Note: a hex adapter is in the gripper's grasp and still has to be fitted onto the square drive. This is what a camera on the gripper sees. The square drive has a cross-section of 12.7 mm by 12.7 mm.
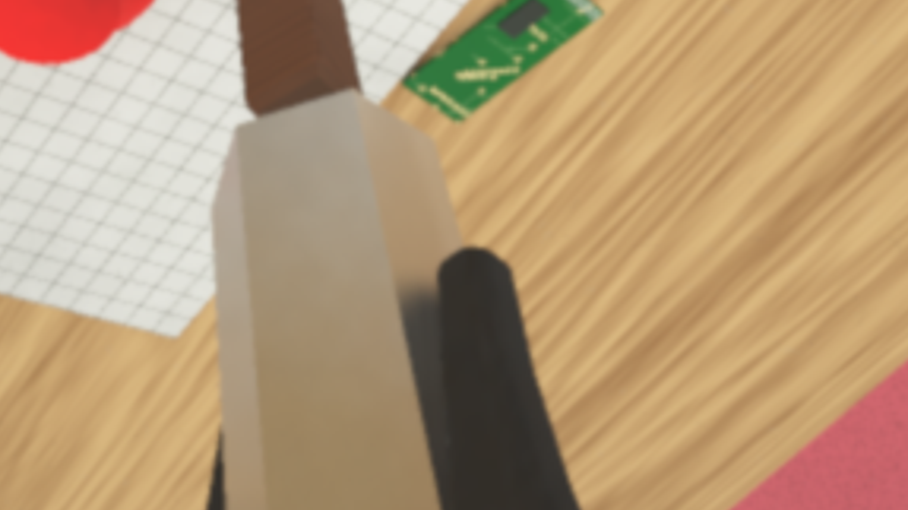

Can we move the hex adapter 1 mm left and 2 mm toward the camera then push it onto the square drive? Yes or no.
No. That move goes the wrong way. Turn the hex adapter 12 degrees clockwise, as seen from its tail end. Move the hex adapter 1 mm left and 2 mm away from the camera. Then guide it straight on.
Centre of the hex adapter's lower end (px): (322, 171)
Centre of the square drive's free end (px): (307, 114)
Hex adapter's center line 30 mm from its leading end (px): (359, 403)
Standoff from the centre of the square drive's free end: 12 mm
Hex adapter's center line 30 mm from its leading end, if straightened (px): (359, 403)
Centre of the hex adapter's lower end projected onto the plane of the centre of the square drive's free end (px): (310, 101)
